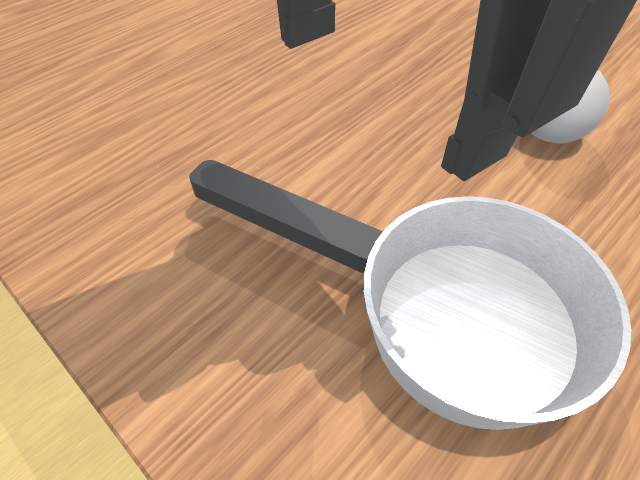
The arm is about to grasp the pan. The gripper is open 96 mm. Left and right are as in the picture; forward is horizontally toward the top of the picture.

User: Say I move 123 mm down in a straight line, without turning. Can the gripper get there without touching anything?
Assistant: No.
